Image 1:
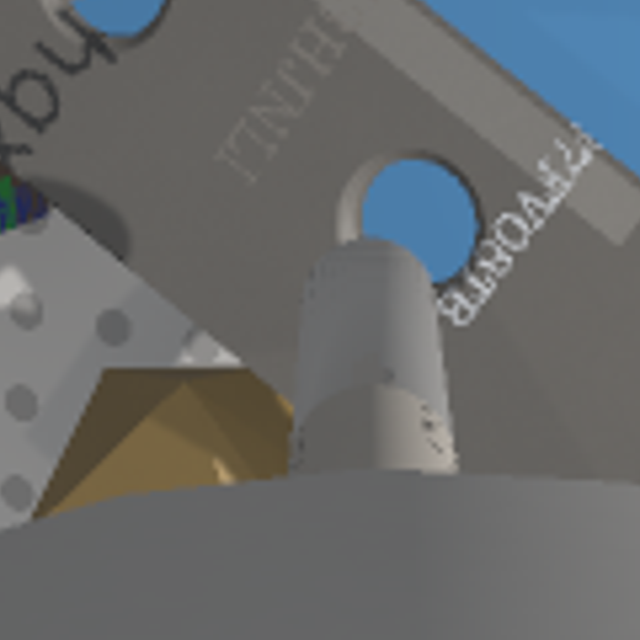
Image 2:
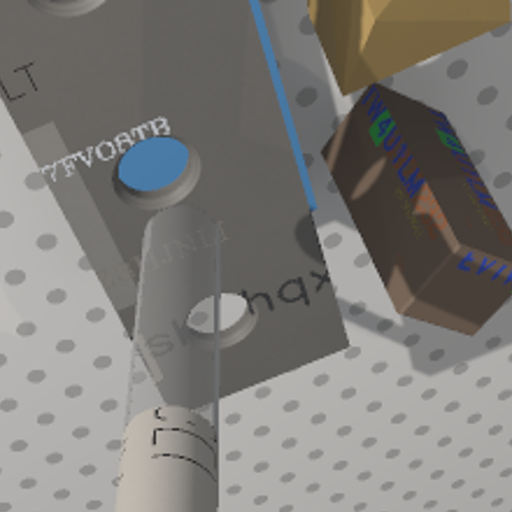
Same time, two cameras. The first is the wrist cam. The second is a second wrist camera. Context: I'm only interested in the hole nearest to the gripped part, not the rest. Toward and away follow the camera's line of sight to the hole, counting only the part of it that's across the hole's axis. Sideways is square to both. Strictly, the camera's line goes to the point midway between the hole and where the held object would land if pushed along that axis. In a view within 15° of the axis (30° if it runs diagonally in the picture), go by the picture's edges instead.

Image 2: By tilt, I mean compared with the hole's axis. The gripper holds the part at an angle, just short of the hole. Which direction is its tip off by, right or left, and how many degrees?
Right, 12 degrees
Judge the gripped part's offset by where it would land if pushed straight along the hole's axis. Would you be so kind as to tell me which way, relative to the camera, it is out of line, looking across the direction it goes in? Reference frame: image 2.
Toward the camera
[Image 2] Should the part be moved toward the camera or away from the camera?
away from the camera
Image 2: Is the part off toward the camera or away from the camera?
toward the camera
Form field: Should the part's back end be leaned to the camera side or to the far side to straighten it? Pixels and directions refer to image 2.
The back end should be leaned 17° to the far side.
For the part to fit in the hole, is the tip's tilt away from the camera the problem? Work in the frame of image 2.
Yes
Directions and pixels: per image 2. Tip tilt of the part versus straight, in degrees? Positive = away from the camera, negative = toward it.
+17°
